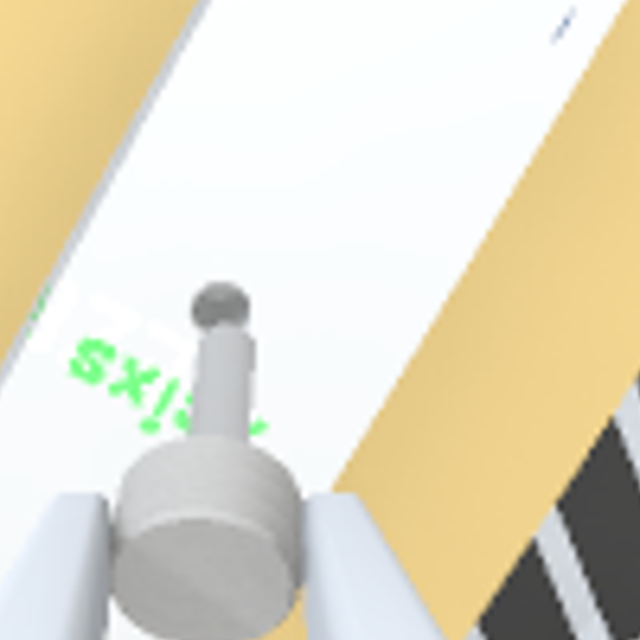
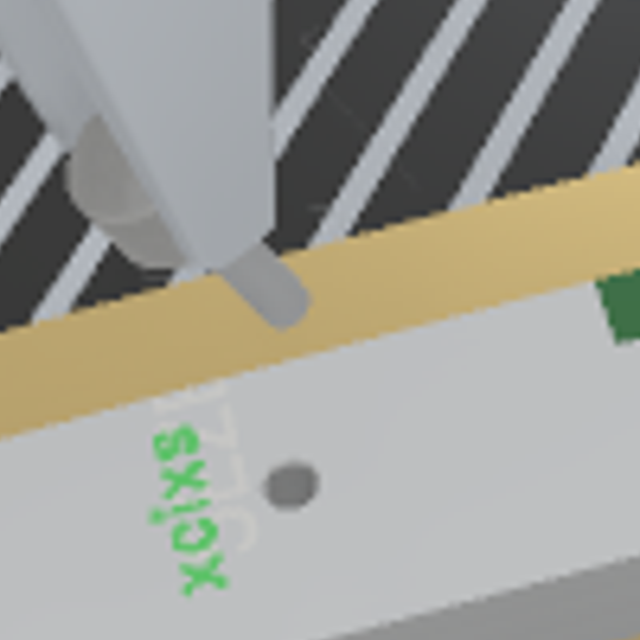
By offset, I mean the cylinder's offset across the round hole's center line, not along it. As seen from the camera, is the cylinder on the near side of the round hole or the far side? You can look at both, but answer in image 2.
far

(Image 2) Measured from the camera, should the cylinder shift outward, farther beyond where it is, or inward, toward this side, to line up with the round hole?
Inward

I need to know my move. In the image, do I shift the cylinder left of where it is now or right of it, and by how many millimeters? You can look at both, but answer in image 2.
Left of it, 5.1 mm

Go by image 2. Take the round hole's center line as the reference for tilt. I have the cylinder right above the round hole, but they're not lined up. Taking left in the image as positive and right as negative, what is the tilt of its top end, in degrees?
17°
